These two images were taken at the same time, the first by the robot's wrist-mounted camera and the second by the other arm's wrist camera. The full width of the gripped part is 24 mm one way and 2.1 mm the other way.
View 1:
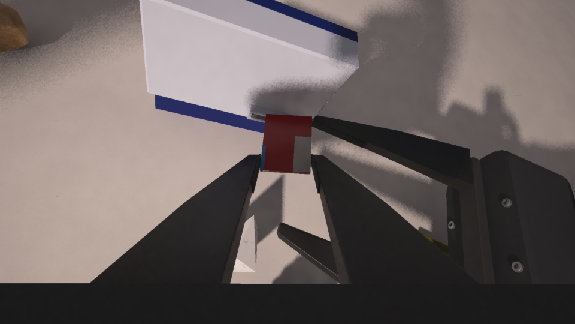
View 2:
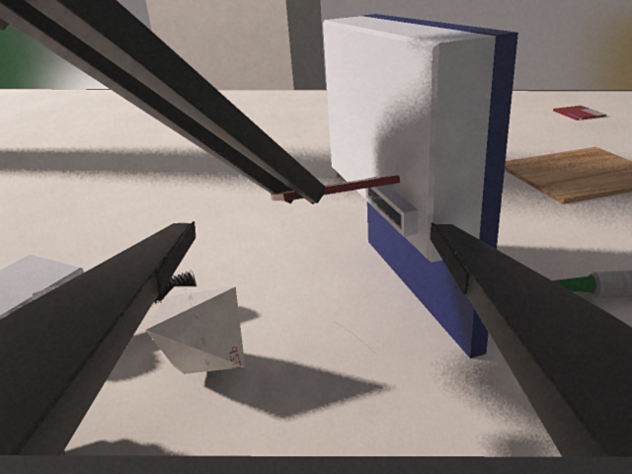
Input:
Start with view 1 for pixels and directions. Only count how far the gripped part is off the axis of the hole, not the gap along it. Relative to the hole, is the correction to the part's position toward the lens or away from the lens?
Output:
Away from the lens

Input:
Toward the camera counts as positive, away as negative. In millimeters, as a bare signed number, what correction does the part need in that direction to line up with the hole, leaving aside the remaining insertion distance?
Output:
-8.2

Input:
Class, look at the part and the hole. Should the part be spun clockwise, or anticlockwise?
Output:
clockwise

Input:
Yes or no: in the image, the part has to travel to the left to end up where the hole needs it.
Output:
Yes

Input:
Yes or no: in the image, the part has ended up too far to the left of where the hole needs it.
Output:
No

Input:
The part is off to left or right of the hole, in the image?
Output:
Right
